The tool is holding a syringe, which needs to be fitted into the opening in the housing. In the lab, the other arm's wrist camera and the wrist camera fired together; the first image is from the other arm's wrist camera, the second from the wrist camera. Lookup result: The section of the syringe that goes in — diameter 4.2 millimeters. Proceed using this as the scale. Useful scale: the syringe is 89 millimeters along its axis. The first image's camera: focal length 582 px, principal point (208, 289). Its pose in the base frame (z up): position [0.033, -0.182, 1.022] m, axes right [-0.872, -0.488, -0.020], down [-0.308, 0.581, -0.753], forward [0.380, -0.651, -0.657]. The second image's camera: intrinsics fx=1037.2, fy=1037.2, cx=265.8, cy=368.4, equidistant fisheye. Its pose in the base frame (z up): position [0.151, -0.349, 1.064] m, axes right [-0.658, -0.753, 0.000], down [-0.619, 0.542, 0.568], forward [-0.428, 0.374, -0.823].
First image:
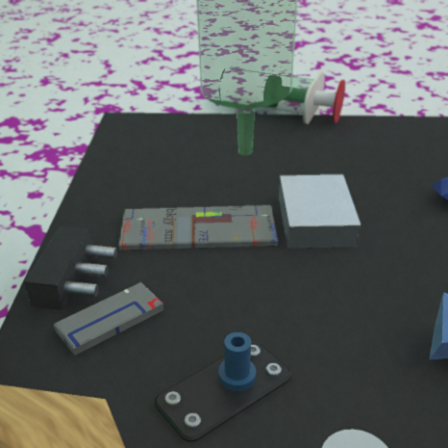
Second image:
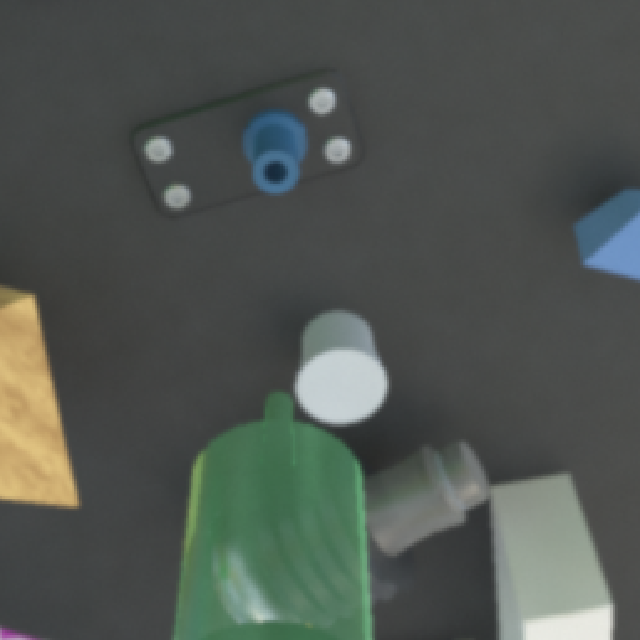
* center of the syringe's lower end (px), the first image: (245, 151)
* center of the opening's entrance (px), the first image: (237, 341)
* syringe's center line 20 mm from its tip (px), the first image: (246, 70)
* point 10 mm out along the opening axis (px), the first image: (238, 319)
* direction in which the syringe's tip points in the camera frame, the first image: [0.03, 0.73, 0.69]
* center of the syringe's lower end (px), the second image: (279, 402)
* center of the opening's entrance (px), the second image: (275, 172)
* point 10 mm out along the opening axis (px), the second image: (275, 195)
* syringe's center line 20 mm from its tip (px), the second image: (276, 508)
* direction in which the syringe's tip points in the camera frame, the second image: [0.03, -0.59, 0.80]
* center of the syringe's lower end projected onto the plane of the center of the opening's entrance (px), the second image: (275, 184)
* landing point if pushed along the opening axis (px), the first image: (240, 347)

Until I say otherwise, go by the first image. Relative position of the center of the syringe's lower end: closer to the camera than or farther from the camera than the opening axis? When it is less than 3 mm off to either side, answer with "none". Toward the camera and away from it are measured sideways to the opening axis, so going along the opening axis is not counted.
none

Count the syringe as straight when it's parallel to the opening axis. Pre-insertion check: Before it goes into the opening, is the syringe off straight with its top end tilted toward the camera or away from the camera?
Its top end is tilted 2° toward the camera.

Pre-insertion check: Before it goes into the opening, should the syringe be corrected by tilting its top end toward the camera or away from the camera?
Its top end should be tilted 2° away from the camera.

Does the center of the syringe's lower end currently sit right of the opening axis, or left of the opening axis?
right

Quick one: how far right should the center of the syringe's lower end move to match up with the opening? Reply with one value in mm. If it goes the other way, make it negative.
-1
